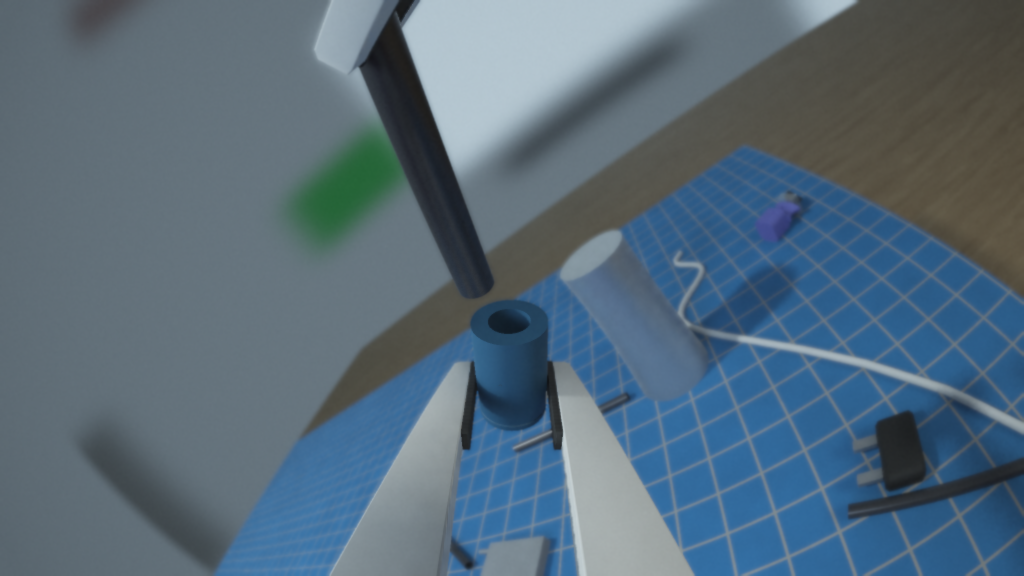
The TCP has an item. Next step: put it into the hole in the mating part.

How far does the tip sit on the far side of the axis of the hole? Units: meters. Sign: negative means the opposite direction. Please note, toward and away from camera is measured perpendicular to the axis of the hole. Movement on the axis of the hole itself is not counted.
-0.0086
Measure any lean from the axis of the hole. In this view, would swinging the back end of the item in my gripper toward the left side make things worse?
Yes
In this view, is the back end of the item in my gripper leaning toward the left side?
Yes
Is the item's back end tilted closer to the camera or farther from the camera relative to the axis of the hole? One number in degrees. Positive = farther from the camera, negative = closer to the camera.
-14
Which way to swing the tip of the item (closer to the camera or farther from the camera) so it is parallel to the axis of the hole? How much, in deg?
closer, 14°
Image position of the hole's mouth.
(509, 320)
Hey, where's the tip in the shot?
(476, 284)
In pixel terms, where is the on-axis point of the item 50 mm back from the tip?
(391, 77)
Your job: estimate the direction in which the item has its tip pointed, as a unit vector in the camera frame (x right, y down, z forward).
[0.23, 0.67, 0.70]
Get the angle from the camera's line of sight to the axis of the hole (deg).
54°
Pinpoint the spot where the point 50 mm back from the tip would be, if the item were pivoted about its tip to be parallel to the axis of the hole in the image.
(459, 56)
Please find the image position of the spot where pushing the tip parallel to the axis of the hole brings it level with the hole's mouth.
(481, 342)
